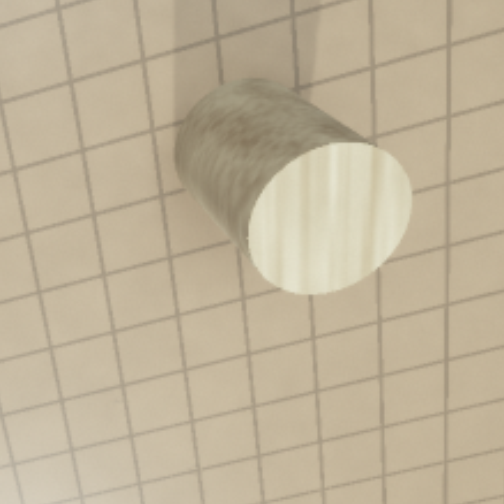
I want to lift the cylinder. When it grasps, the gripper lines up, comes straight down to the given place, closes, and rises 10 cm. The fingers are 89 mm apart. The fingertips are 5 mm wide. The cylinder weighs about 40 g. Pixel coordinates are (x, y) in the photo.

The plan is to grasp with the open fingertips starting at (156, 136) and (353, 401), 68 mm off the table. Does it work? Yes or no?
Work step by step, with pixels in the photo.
Way in: clear.
Between the pads: nothing. They close 5 mm short of it.
Answer: No
